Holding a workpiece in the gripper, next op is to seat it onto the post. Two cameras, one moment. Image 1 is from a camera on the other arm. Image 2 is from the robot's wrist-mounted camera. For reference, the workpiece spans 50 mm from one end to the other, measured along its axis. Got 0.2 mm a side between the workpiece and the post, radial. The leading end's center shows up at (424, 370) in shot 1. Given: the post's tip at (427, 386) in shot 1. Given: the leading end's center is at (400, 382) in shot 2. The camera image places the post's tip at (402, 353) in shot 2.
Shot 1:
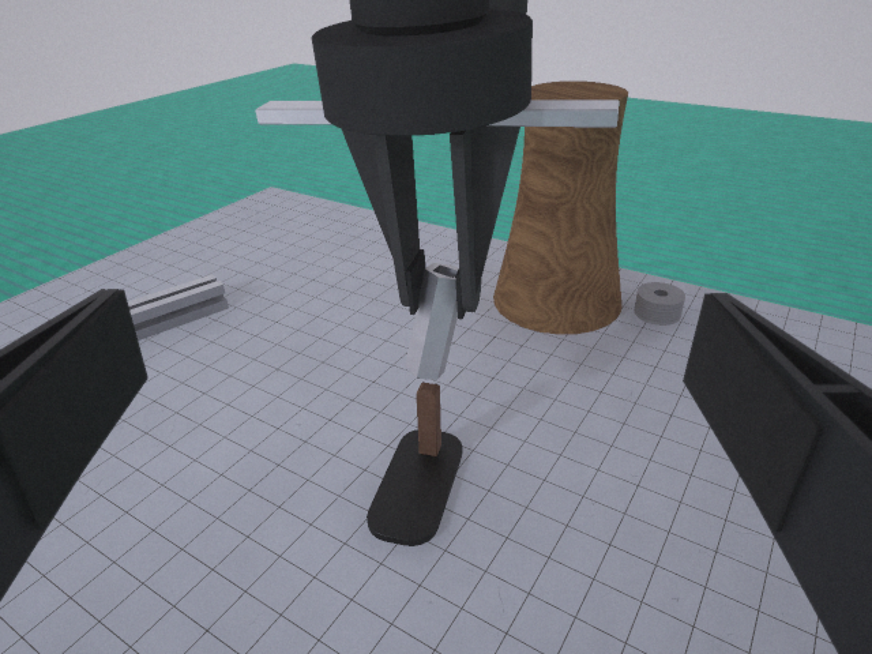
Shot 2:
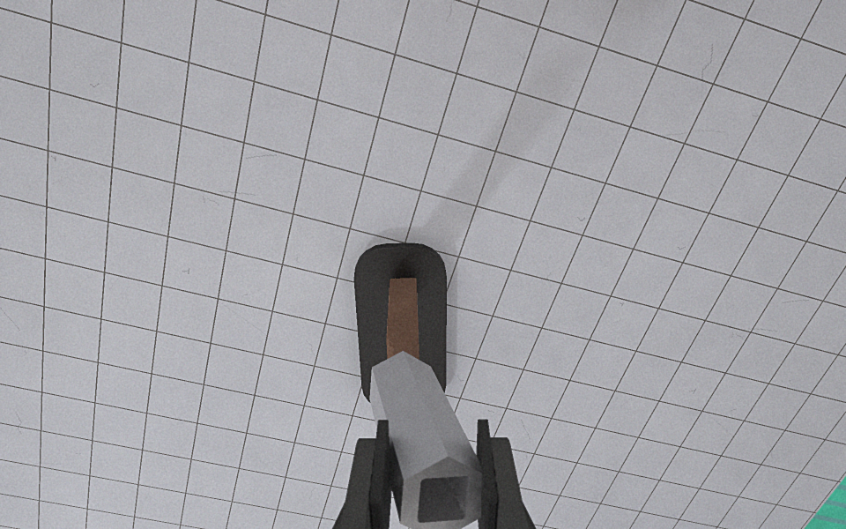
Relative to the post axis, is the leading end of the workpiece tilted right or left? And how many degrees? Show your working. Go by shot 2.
Leading end at (400, 382)
30 mm back along its center line: (422, 442)
If it were straight, that would be at (398, 462)
The difference has a component of 23.2 px right
At about 4.37 px/mm, that's 23.2 / 4.37 = 5.3 mm
Its rear end leans asin(5.3 / 30) = 10° that way, so its leading end points left
Final answer: Left, 10°

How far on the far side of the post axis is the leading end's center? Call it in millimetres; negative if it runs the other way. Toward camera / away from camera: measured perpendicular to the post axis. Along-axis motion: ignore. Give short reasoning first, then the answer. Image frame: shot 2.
Shot 2: leading end at (400, 382), post at (402, 353)
Shot 1: leading end at (424, 370), post at (427, 386)
Let g be the gap along the axis, d the offset away from shot 2's camera, and s the offset to the right in shot 2
s ≈ -0.7 mm
In shot 2 it looks 7.8 mm out along the axis: 0.56 g + 0.83 d = 7.8
In shot 1 it looks 7.7 mm out along the axis: 0.79 g - 0.58 d - 0.21 s = 7.7
Solving: g = 11.0 mm, d = 2.0 mm
Final answer: 2.0

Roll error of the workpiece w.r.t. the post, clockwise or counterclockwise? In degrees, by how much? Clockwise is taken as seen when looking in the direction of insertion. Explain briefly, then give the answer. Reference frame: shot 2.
Across its leading end, its midline runs from (370, 382) to (429, 381)
Matched to the post, that would run from (370, 386) to (429, 378)
So it's rolled about 7° clockwise
Final answer: Clockwise, 7°

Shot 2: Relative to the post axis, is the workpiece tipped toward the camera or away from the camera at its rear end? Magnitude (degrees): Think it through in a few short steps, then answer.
Leading end at (400, 382)
30 mm back along its center line: (422, 442)
If it were straight, that would be at (398, 462)
The difference has a component of 17.3 px toward the camera
At about 3.35 px/mm, that's 17.3 / 3.35 = 5.2 mm
Its rear end leans asin(5.2 / 30) = 10° that way, so its leading end points away from the camera
Final answer: Toward, 10°

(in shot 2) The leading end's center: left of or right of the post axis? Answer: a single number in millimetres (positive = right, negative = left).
-0.7

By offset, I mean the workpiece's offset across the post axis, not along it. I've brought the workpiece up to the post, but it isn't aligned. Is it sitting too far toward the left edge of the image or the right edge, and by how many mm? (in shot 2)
The left edge, 0.7 mm

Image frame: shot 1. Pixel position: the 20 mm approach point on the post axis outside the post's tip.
(426, 352)

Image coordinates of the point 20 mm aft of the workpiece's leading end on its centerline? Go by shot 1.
(433, 332)

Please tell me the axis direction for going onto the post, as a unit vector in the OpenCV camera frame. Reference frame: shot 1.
[0.02, 0.84, 0.54]

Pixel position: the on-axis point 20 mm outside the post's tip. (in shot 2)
(402, 397)

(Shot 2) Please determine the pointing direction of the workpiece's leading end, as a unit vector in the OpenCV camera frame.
[-0.21, -0.25, 0.94]

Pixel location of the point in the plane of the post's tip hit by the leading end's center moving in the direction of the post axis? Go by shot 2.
(400, 359)

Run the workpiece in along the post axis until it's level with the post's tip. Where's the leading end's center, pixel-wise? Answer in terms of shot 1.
(425, 388)

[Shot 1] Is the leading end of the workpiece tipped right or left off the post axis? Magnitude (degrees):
Left, 13°
